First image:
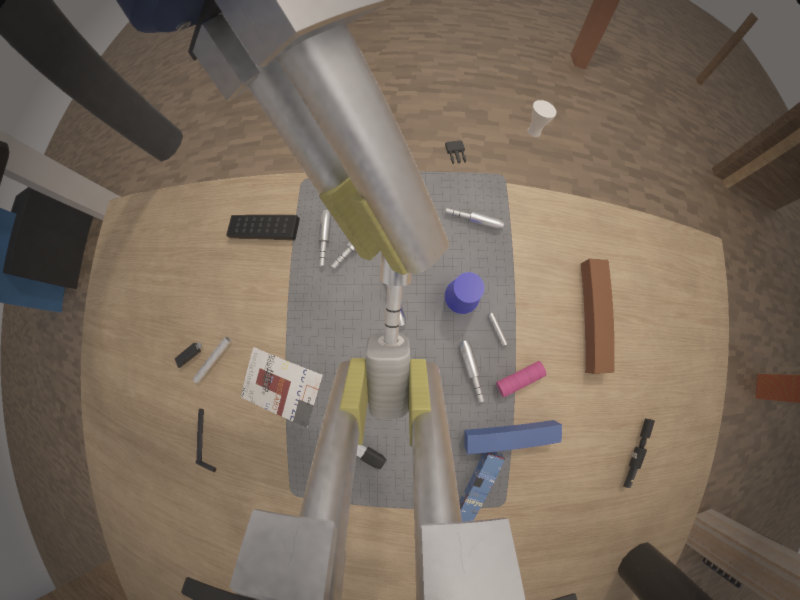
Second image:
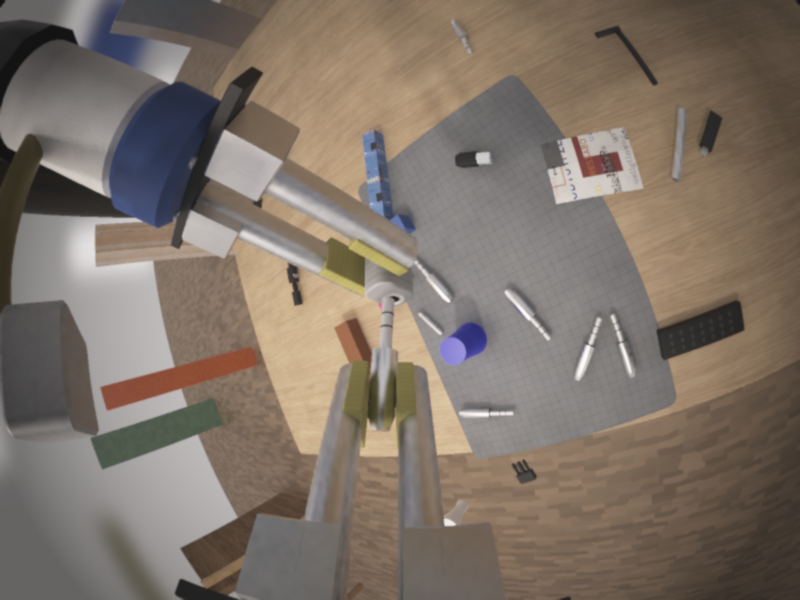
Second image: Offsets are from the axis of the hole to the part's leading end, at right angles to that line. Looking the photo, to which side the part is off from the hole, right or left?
Left
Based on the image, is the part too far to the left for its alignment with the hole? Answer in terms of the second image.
Yes
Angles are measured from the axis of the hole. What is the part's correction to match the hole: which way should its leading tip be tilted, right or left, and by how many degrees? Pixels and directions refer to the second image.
Left, 6 degrees
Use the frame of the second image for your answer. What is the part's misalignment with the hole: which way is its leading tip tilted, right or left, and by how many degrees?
Right, 6 degrees
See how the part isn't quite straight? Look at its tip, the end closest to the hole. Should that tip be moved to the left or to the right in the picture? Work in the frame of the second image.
Left
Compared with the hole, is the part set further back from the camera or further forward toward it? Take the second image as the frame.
Further forward
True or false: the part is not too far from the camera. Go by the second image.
True
